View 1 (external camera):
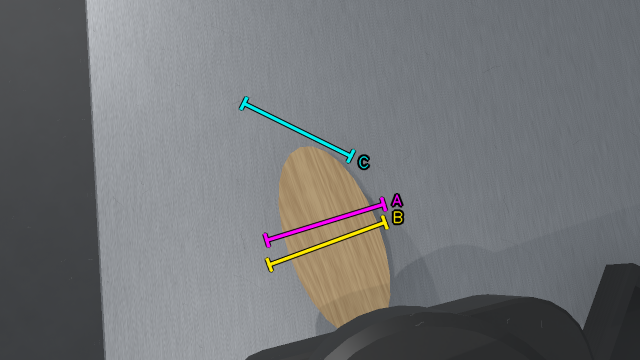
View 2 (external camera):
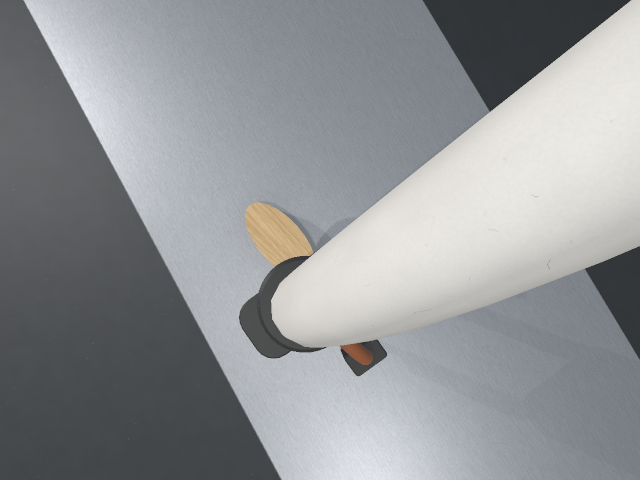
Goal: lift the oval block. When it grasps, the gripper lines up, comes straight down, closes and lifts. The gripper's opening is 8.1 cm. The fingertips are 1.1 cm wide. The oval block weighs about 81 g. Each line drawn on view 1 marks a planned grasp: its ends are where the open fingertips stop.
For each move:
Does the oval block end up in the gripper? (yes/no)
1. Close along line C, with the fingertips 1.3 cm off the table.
no
